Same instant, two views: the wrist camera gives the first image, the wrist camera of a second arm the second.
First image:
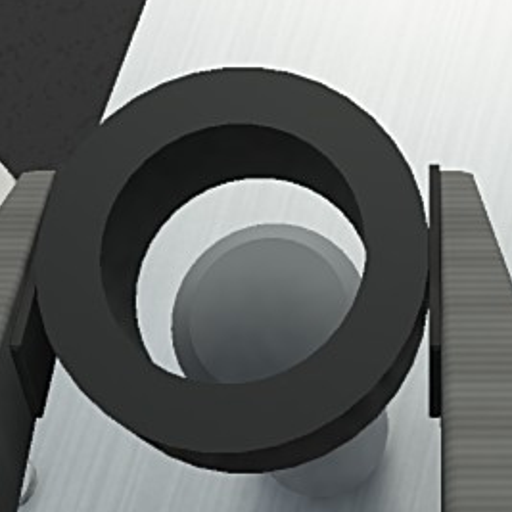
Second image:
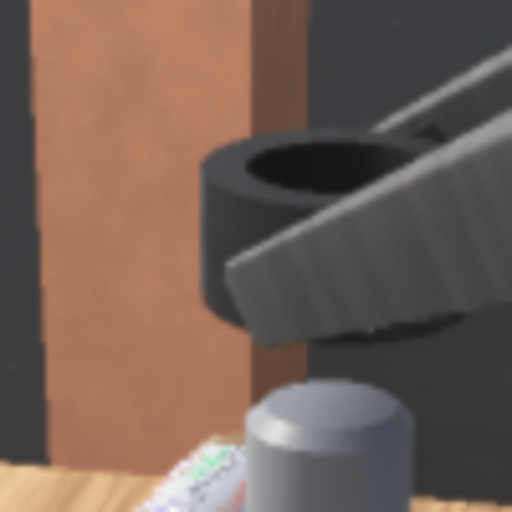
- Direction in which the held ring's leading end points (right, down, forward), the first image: [0.00, 0.40, 0.92]
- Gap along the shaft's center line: 10.6 mm
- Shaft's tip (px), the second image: (330, 404)
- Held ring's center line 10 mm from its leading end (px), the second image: (339, 196)
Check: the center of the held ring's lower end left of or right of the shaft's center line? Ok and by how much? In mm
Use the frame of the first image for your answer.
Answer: 0.0 mm
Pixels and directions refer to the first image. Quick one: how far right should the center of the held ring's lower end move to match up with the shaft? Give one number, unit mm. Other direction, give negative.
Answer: 0.0
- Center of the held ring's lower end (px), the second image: (337, 299)
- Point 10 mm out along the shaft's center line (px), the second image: (331, 306)
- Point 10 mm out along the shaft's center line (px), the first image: (255, 286)
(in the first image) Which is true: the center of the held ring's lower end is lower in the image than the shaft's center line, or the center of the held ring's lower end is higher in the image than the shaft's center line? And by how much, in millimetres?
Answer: Lower, 0.6 mm
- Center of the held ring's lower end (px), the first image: (254, 292)
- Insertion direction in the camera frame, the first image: [0.00, 0.41, 0.91]
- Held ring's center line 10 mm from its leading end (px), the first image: (238, 259)
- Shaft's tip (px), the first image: (268, 315)
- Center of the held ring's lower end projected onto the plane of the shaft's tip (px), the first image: (268, 321)
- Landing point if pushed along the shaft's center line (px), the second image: (336, 405)
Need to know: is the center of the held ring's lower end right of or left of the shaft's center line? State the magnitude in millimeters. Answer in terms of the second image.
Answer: Right, 0.6 mm
